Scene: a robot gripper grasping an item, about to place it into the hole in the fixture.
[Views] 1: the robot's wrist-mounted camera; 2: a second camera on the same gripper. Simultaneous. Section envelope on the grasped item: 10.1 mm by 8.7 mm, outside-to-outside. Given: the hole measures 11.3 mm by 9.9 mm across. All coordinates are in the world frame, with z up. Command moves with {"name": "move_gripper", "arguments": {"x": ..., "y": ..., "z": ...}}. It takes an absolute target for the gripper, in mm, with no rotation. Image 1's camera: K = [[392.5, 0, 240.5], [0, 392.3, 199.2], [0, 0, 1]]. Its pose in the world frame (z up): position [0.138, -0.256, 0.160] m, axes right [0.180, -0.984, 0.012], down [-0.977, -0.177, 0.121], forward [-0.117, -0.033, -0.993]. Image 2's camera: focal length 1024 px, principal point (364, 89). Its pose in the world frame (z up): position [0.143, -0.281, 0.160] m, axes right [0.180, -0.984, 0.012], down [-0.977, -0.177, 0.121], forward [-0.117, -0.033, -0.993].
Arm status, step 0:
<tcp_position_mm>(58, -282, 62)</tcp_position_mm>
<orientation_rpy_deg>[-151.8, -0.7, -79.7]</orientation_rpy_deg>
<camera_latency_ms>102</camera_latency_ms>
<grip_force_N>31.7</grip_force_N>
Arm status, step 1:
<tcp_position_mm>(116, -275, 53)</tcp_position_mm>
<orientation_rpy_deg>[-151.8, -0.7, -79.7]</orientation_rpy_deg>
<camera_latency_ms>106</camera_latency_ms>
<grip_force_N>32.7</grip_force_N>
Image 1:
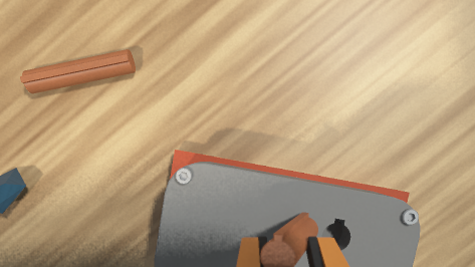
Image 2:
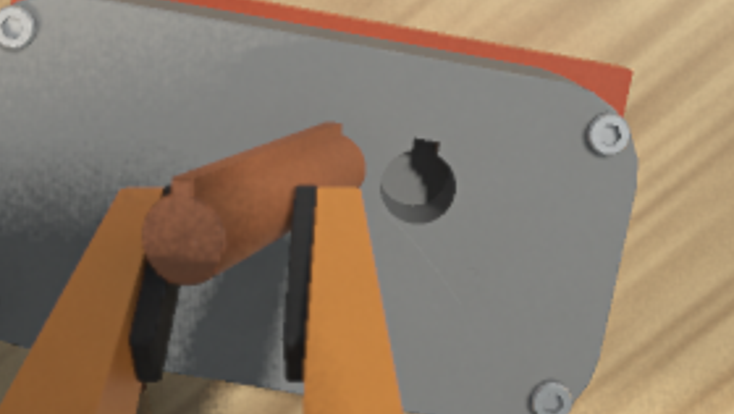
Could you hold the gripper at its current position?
{"name": "move_gripper", "arguments": {"x": 116, "y": -275, "z": 53}}
